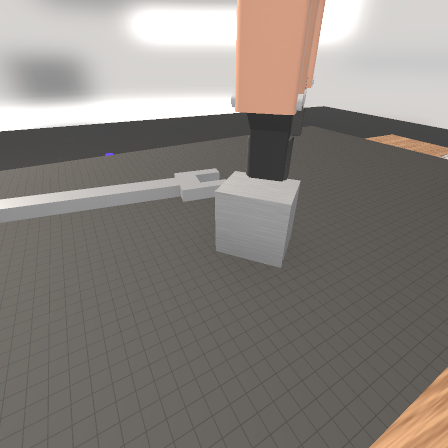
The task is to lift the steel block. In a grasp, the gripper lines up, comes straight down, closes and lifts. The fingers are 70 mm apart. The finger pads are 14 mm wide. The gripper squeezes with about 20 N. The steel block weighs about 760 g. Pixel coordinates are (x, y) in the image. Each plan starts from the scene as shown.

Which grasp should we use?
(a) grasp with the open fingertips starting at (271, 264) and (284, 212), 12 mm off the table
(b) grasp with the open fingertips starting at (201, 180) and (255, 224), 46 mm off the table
(a)

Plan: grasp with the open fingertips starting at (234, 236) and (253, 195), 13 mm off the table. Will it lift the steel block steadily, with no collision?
No

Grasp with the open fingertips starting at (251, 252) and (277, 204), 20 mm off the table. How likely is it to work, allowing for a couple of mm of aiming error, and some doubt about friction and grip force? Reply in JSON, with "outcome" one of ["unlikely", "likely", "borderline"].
{"outcome": "likely"}

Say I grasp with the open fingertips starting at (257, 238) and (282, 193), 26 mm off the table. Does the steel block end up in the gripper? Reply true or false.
true

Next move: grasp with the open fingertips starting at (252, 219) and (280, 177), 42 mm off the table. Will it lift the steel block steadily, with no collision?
Yes

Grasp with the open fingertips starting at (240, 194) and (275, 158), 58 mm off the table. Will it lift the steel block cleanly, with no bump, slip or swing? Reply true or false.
false
